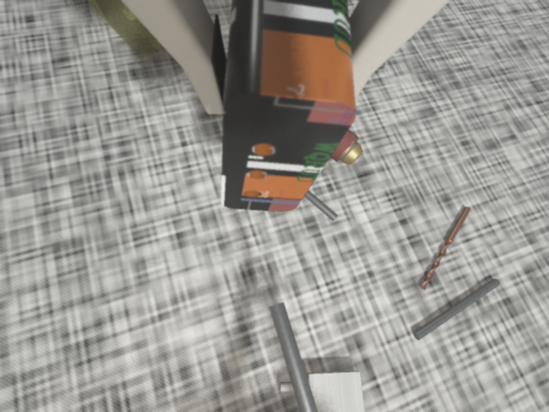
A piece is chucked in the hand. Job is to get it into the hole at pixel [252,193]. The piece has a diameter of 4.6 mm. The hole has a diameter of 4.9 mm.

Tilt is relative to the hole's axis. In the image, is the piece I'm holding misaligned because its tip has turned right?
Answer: No
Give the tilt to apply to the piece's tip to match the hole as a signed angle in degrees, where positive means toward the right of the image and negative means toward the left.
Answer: +19°
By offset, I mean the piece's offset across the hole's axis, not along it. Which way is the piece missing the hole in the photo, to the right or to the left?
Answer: It's missing it to the right.
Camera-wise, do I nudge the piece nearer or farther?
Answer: nearer
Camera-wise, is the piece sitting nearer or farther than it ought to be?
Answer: farther
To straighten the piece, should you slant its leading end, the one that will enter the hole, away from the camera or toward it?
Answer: away
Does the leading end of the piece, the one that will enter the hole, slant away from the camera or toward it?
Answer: toward
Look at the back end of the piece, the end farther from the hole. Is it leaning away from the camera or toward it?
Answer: Away
